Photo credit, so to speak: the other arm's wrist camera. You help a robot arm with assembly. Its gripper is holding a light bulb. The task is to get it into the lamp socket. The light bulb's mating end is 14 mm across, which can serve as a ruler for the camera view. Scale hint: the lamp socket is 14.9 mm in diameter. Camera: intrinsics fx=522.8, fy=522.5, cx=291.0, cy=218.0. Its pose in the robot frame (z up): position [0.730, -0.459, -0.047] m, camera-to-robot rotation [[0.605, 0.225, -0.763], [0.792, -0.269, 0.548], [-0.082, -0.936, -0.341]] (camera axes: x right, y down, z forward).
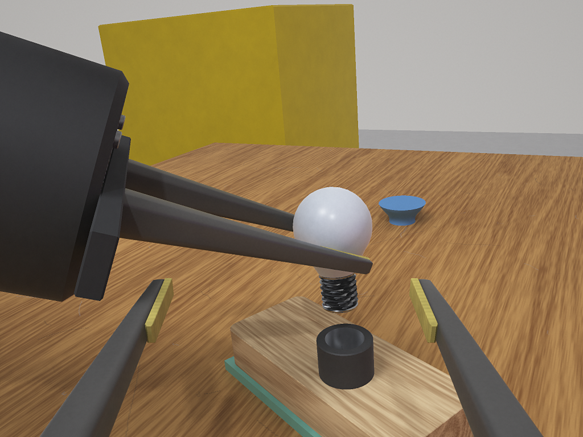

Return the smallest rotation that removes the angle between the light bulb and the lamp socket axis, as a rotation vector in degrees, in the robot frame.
[2, 7, 0]

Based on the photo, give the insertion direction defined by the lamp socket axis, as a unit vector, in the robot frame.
[0.00, 0.00, -1.00]

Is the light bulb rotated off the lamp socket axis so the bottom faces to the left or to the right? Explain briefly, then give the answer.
Bottom at [340, 306]
30 mm back along its center line: [332, 229]
If it were straight, that would be at [336, 232]
The difference has a component of 3.5 px to the left
At about 2.78 px/mm, that's 3.5 / 2.78 = 1.3 mm
Its rear end leans asin(1.3 / 30) = 2° that way, so its bottom points to the right
=> right

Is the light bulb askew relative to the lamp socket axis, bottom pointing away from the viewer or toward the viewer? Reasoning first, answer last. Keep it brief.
If it were straight, the light bulb would be seen about 60° from end-on
It's seen about 67° from end-on
Its rear end leans 67 - 60 = 7° away from the viewer, so its bottom points toward the viewer
=> toward

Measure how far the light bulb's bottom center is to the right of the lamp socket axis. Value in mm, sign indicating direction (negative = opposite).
-0.8

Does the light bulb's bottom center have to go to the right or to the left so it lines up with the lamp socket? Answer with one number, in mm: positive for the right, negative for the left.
0.8

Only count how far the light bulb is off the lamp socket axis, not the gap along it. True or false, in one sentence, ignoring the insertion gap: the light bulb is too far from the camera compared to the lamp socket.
True, it is too far from the camera.

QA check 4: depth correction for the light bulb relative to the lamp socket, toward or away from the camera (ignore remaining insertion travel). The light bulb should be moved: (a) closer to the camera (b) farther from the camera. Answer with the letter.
a
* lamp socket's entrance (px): [344, 338]
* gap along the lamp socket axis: 11.0 mm
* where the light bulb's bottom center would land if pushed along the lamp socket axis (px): [341, 331]
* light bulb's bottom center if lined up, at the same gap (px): [343, 312]
